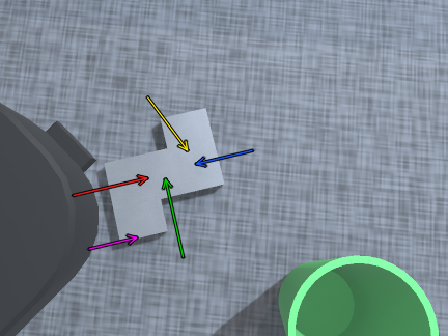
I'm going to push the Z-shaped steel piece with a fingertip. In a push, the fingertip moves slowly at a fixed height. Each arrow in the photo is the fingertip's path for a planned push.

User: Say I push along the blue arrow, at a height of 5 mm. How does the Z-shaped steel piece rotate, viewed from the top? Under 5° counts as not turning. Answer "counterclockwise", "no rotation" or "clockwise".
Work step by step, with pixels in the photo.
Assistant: The push goes from (252, 150) to (196, 163).
In the photo, it goes mostly left.
The center of mass is at (164, 174).
The push's line passes through the center of mass.
Pushing left, through the center of mass, slides it with almost no turn.
Answer: no rotation
